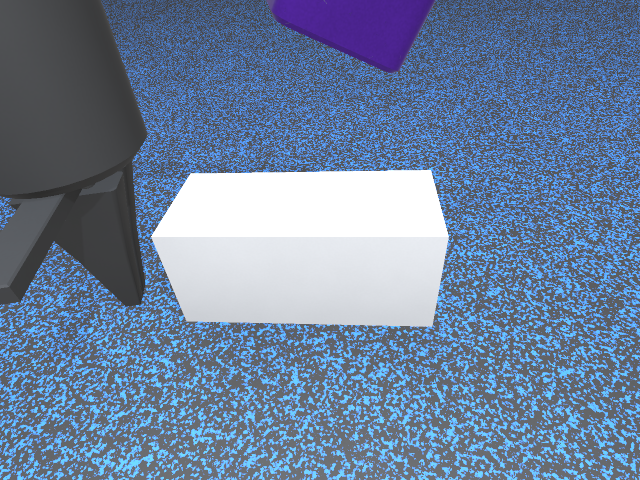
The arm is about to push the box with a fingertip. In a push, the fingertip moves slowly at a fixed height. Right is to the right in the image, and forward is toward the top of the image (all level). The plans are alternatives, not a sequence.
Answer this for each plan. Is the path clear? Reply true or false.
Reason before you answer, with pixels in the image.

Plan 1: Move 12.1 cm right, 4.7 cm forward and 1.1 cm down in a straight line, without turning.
Path of the gripper's tip: [136, 296] to [388, 237]
Height above the table: 1.2 cm to 0.0 cm
After 1.0 cm, a finger hits the box at [153, 234].
Answer: false

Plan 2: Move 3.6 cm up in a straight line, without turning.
Path of the gripper's tip: [136, 296] to [105, 234]
Height above the table: 1.2 cm to 4.8 cm
Nothing is in the way.
Answer: true
